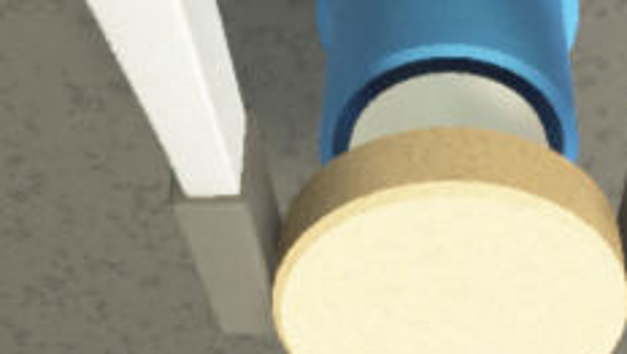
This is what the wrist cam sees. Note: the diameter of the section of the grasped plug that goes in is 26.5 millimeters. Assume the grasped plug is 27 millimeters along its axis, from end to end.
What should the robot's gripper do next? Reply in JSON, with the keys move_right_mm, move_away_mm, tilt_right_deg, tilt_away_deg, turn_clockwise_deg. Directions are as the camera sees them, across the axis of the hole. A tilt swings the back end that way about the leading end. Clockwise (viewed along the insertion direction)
{"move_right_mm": 0.0, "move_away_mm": 0.0, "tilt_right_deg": 0, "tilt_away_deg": 0, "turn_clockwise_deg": 0}
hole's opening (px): (448, 152)
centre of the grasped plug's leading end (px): (448, 152)
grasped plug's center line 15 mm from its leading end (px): (449, 242)
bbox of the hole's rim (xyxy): [332, 57, 564, 234]
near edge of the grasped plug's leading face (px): (447, 73)
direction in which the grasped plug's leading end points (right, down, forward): [0.00, -0.76, 0.65]
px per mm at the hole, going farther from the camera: 6.5

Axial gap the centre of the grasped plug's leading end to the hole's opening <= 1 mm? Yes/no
yes
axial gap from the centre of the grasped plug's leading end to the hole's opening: 0 mm
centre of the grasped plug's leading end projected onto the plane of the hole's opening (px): (448, 152)
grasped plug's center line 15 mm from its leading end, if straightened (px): (449, 242)
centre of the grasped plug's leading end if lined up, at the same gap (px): (448, 152)
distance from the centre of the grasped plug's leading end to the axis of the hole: 0 mm
